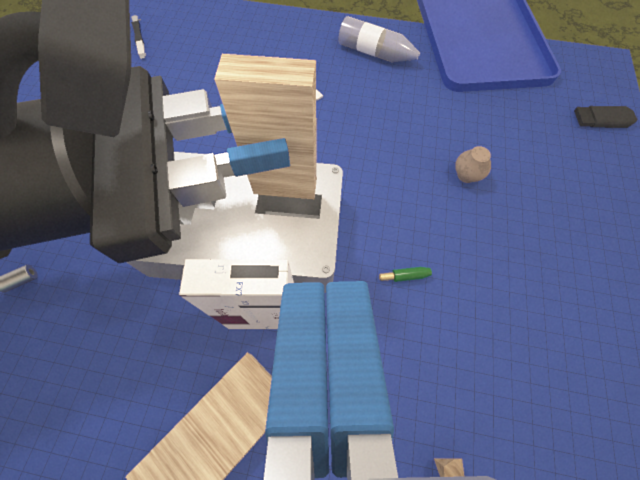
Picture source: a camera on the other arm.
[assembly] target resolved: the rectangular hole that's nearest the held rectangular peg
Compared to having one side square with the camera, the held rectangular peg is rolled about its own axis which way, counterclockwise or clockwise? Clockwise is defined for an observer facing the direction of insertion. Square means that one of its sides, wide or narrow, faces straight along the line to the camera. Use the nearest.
Clockwise

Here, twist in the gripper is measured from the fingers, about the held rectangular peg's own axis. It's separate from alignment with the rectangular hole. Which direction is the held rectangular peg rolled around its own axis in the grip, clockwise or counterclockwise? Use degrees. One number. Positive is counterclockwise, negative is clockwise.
-19

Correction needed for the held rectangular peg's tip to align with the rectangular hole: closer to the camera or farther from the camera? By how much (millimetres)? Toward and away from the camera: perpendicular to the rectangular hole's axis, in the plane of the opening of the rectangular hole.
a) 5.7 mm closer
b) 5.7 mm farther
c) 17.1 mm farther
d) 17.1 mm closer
a

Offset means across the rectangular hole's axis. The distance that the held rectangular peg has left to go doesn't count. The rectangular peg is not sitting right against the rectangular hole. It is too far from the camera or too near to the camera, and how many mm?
Too far from the camera, by 5.7 mm.

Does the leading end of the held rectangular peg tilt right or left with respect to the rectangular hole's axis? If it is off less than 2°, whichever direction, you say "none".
none

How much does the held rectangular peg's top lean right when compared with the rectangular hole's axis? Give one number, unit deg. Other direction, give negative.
0
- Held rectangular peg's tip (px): (285,186)
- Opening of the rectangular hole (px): (288,203)
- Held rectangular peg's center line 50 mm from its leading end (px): (277,137)
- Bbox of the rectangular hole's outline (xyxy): [254, 189, 322, 219]
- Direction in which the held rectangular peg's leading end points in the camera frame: [0.00, 0.40, 0.92]
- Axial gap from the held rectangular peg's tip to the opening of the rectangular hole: 13.3 mm
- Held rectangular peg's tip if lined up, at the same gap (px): (287,194)
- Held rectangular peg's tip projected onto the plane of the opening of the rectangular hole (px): (287,197)
